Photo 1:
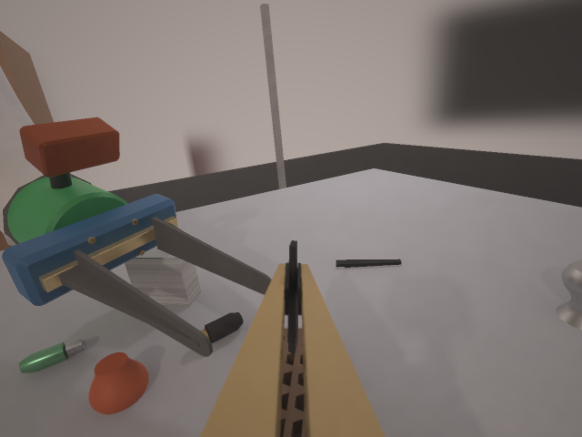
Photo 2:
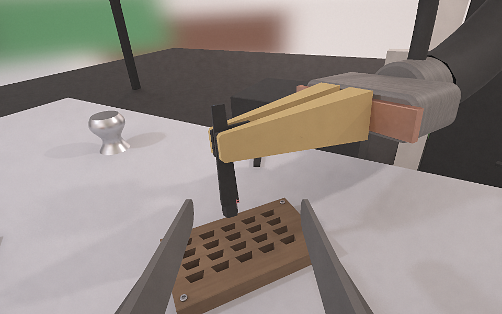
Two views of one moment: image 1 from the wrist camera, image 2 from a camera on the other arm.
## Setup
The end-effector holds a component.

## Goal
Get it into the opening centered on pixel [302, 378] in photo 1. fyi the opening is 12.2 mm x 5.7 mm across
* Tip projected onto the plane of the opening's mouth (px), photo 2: (234, 241)
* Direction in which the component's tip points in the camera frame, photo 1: [-0.01, 0.93, 0.38]
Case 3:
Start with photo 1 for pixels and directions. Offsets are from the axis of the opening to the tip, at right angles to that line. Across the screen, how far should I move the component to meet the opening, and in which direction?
4 mm to the right
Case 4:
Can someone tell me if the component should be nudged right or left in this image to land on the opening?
It should be nudged right.
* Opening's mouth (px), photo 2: (233, 236)
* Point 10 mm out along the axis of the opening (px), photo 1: (301, 367)
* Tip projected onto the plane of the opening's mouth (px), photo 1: (296, 376)
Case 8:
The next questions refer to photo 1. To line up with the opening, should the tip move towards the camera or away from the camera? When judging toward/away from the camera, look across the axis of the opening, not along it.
Towards
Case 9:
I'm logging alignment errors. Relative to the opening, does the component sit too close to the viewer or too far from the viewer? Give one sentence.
It sits too far from the viewer.
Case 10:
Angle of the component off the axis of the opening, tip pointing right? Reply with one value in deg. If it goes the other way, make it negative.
-5
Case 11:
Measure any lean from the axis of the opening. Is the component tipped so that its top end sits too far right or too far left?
right
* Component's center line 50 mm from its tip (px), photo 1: (293, 280)
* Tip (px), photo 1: (292, 348)
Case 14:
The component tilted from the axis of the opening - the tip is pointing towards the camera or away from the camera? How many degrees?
Away, 1°
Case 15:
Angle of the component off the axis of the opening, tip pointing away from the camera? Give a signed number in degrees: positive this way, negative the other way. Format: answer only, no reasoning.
+1
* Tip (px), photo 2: (231, 215)
